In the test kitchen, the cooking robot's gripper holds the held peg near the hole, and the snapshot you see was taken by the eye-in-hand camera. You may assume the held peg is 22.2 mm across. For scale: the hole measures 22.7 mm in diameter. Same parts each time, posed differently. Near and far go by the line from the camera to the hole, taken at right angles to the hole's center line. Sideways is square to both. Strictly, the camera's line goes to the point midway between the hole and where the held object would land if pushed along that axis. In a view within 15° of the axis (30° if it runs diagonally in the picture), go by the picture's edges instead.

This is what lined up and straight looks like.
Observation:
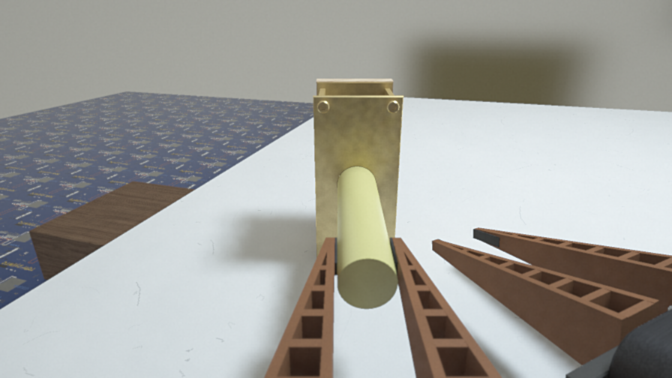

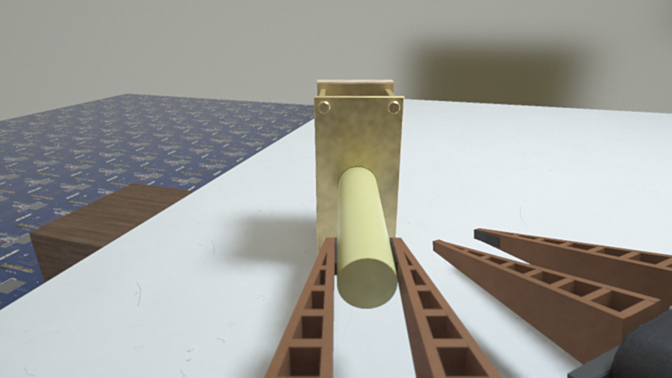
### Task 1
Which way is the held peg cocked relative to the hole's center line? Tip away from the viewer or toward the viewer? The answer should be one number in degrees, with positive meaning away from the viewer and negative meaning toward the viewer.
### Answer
0

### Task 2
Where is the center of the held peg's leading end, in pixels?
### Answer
[357, 185]

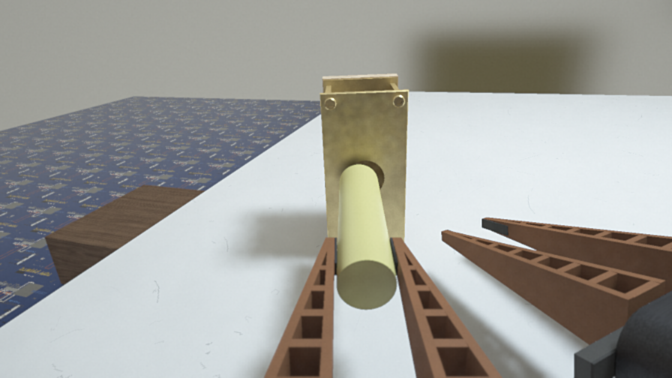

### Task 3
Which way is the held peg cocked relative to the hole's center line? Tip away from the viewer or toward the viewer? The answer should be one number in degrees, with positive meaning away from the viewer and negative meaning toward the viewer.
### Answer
-1

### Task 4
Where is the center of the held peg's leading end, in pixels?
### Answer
[358, 182]

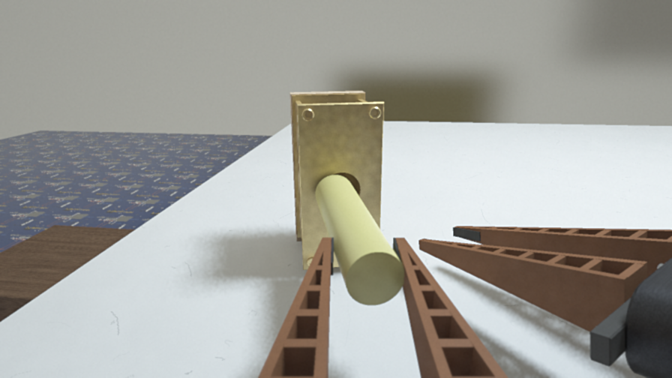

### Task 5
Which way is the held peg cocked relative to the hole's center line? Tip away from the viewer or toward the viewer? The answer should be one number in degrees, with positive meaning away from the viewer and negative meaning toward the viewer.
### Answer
0

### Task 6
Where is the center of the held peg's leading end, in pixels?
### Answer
[334, 193]

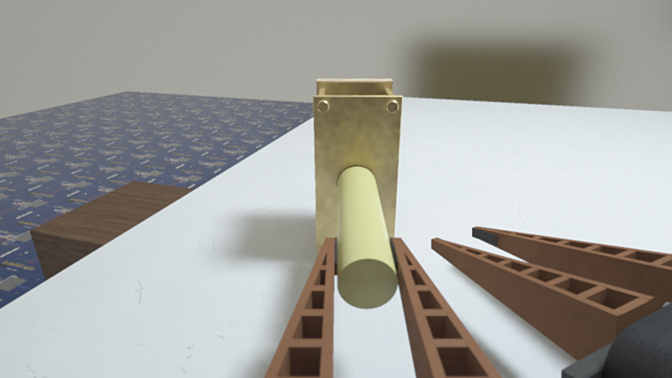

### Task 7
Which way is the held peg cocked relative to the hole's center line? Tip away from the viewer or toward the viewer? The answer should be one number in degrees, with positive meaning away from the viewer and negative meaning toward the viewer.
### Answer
0

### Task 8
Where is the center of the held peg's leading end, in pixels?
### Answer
[356, 184]
